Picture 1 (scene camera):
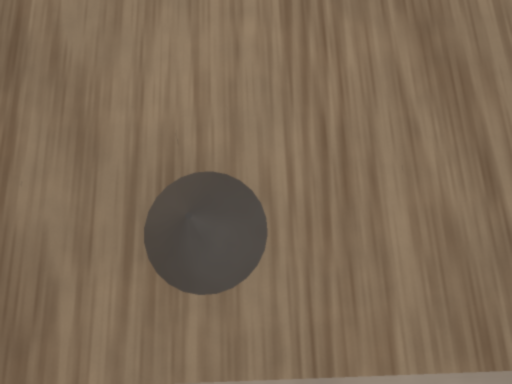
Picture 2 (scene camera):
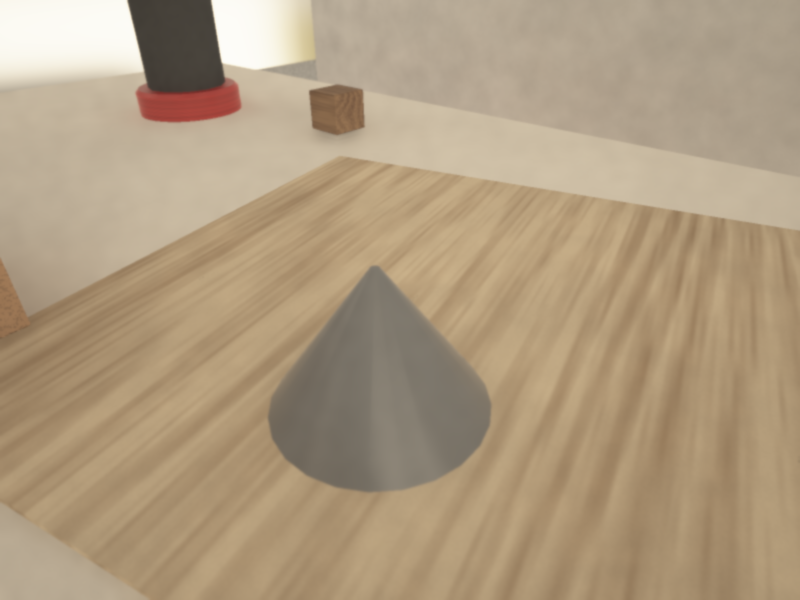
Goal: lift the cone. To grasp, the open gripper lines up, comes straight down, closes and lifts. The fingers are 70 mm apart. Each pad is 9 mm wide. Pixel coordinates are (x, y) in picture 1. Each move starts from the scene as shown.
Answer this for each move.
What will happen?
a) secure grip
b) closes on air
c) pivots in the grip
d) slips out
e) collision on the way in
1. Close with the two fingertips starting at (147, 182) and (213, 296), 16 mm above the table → d
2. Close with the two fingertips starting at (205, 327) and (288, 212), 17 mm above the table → b
